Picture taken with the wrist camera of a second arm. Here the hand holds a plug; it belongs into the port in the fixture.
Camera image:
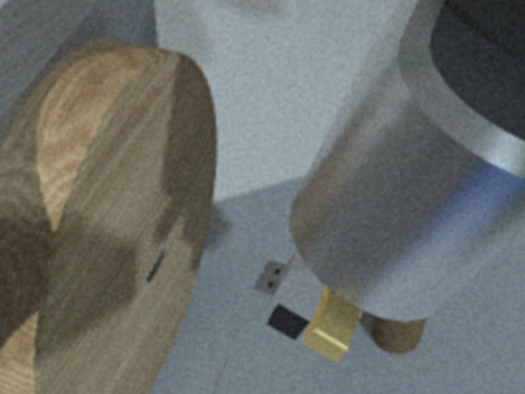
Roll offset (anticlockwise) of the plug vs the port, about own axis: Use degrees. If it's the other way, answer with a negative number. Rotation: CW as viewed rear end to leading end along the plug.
-6
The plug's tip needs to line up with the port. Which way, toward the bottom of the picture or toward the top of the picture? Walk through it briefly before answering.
Leading end at (260, 279), port at (156, 265)
Gap along the axis ≈ 32.2 mm
Pushed straight in, it lands at (164, 251)
Its miss has a component of 15.8 px toward the top of the picture
Scale that way ≈ 3.18 px/mm
Offset = 15.8 / 3.18 = 5.0 mm
Final answer: Down
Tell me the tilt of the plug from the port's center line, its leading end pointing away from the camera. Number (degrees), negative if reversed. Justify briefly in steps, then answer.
If it were straight, the plug would be seen about 79° from end-on
It's seen about 78° from end-on
Its rear end leans 79 - 78 = 1° nearer to the camera, so its leading end points further from the camera
Final answer: 1
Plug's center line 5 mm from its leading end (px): (275, 283)
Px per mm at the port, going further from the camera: 1.0
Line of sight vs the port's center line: 72°
